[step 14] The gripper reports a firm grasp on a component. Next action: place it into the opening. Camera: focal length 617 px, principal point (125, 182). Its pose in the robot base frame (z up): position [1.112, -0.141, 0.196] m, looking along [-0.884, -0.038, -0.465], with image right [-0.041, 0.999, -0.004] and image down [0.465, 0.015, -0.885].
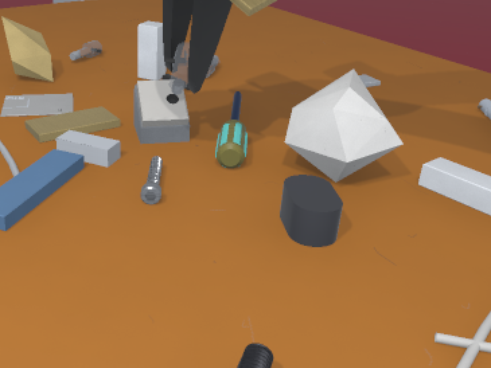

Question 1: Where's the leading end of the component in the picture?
(176, 90)

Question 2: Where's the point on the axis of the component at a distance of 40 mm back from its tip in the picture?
(187, 52)

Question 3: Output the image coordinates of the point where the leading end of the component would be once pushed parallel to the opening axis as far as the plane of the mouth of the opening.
(175, 97)

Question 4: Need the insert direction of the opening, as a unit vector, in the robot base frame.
[-0.51, -0.08, -0.85]

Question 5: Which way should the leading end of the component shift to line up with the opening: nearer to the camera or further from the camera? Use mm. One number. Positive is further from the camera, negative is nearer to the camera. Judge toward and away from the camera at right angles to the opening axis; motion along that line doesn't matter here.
-1.9

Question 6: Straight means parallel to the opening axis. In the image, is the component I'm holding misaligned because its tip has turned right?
No

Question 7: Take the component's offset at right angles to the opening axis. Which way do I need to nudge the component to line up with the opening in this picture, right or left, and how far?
Left, 1.8 mm

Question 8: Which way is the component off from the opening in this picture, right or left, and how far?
Right, 1.8 mm
